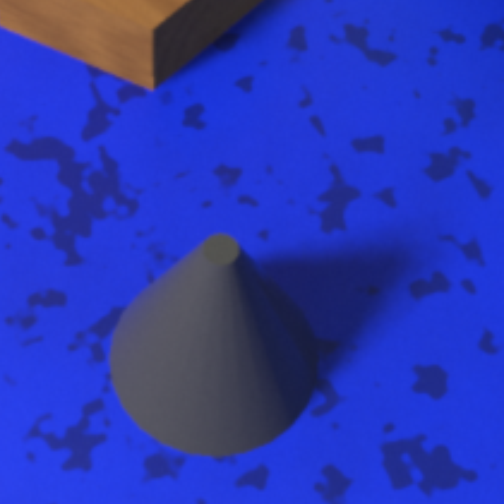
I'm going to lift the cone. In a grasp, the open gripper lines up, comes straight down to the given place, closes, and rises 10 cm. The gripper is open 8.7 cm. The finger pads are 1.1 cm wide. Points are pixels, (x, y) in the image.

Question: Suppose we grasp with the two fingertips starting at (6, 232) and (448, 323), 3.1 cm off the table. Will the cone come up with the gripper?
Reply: Yes
